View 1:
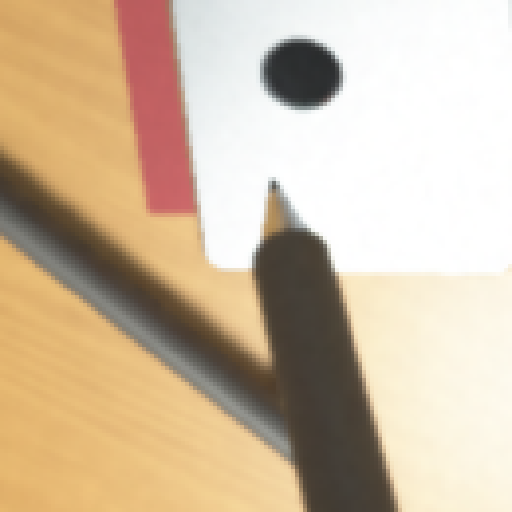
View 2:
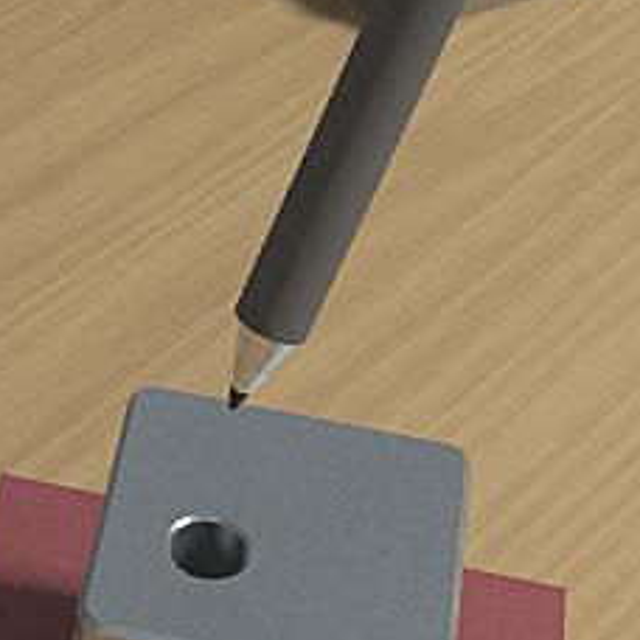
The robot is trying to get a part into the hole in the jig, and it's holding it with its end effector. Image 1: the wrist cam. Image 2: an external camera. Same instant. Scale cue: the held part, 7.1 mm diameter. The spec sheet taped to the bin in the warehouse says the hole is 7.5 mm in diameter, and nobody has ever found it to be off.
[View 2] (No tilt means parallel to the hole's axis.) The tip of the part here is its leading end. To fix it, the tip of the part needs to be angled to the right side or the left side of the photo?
It needs to be angled to the right side.
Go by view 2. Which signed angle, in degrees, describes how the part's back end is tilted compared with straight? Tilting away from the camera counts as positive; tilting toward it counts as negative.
+17°
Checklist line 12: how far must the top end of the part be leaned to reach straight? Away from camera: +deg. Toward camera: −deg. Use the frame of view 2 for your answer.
-17°
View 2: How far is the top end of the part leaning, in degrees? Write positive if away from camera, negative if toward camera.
+17°
